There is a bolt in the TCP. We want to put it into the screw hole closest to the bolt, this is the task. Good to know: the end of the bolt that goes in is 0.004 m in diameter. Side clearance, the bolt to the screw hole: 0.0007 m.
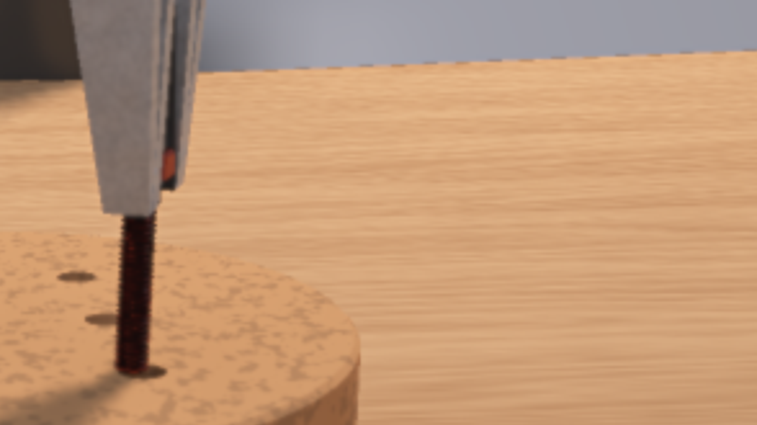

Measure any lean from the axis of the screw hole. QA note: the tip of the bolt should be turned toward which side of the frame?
Right

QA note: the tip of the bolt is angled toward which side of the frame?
Left

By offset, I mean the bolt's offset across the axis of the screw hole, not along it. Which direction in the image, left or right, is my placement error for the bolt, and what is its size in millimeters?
Left, 1.3 mm

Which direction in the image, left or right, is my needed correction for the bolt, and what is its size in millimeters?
Right, 1.3 mm
